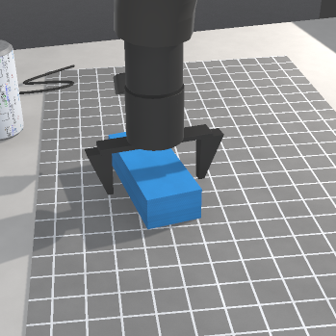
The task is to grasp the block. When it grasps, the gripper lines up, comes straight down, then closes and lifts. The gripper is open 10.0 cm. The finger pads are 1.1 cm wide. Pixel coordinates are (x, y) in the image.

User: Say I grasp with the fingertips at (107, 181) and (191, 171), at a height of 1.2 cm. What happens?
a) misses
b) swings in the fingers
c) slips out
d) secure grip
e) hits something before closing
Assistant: d
